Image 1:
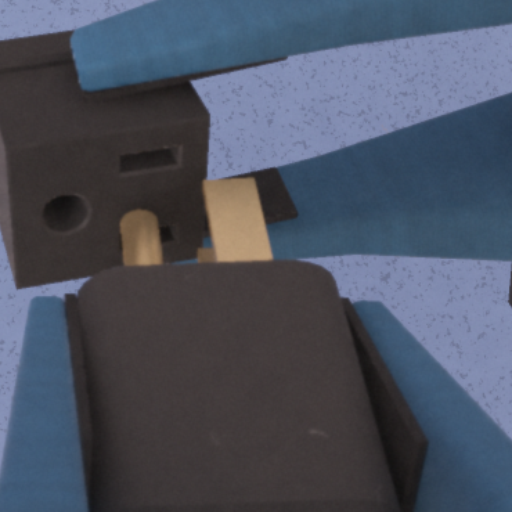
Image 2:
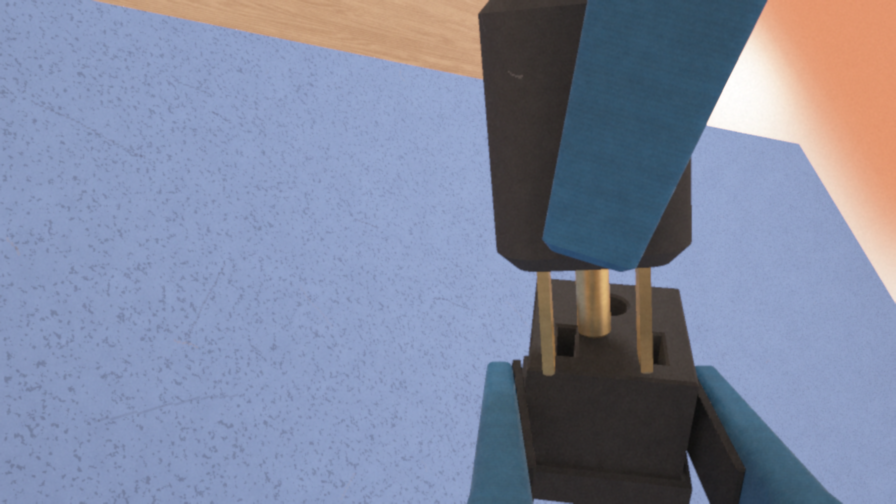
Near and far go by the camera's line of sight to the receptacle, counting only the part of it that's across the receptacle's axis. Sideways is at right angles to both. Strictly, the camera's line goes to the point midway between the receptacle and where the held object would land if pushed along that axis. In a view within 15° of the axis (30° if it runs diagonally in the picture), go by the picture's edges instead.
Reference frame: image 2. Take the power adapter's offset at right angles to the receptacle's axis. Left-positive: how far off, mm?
1.6 mm
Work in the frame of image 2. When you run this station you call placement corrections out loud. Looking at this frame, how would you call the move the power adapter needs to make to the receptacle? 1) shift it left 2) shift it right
2
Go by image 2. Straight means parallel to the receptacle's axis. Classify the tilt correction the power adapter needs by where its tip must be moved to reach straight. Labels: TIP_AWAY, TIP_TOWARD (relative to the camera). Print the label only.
TIP_AWAY
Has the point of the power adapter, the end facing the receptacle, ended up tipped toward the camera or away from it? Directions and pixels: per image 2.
Toward the camera
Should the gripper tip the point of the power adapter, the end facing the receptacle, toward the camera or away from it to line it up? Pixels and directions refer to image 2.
Away from it
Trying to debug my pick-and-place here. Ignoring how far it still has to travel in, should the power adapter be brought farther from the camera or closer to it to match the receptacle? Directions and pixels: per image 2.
Farther
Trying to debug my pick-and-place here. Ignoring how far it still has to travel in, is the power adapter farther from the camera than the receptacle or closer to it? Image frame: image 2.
Closer
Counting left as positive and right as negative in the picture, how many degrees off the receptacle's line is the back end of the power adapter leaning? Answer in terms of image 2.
8.0°
